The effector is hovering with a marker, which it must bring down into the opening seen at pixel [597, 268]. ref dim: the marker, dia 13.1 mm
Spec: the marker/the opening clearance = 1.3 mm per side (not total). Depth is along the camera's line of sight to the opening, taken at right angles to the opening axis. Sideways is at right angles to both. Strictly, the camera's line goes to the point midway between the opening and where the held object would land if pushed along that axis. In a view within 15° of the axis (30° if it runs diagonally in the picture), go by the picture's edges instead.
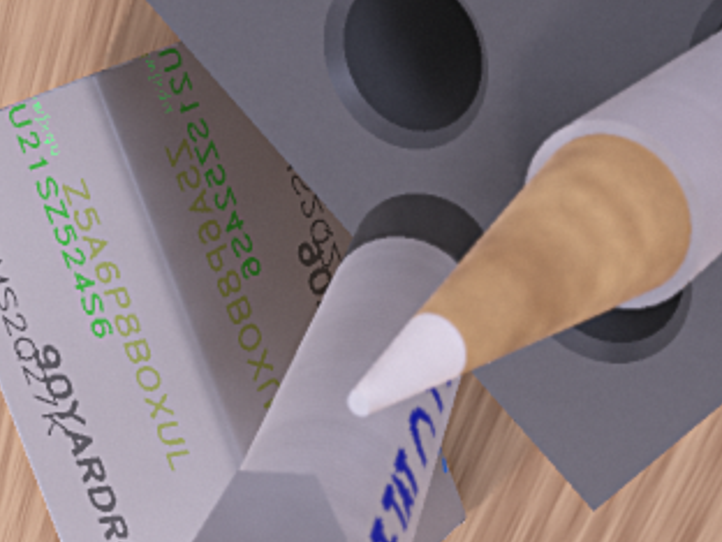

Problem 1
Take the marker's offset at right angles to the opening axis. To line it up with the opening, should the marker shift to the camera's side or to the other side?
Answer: the camera's side

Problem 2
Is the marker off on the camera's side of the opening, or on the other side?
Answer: the other side

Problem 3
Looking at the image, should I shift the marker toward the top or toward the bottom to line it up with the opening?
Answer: Shift it toward the bottom of the image.

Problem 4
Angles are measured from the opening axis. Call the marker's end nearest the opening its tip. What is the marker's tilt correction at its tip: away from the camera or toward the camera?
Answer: The tip needs 14.5° toward the camera.

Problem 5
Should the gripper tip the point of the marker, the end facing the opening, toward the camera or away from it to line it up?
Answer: Toward the camera

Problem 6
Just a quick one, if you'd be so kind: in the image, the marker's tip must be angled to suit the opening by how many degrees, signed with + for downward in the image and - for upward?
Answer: +16.5°
